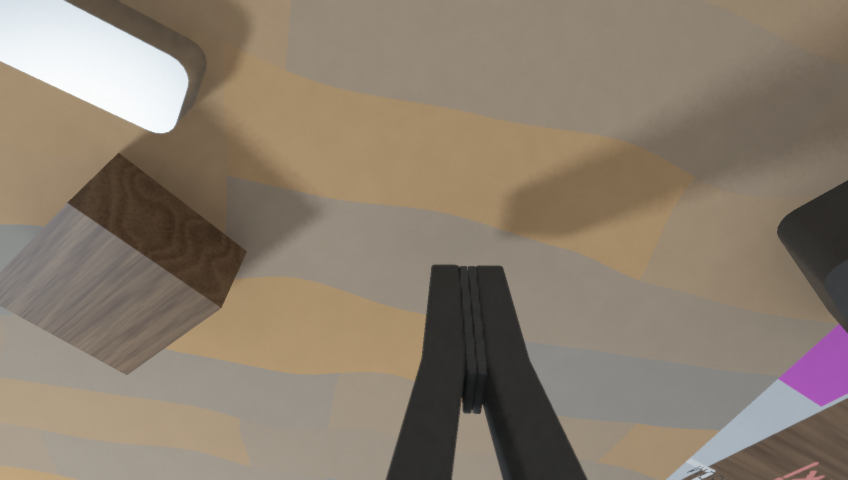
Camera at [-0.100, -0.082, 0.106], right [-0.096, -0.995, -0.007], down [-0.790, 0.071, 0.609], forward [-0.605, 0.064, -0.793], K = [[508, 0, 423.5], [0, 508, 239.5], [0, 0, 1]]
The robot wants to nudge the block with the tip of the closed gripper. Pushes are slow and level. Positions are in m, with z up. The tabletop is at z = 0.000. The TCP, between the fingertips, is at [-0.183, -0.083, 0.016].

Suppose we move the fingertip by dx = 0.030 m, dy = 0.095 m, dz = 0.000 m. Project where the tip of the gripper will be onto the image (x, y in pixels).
[18, 214]

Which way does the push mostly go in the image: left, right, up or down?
left

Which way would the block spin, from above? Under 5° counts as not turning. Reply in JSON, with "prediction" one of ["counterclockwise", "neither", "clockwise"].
{"prediction": "counterclockwise"}
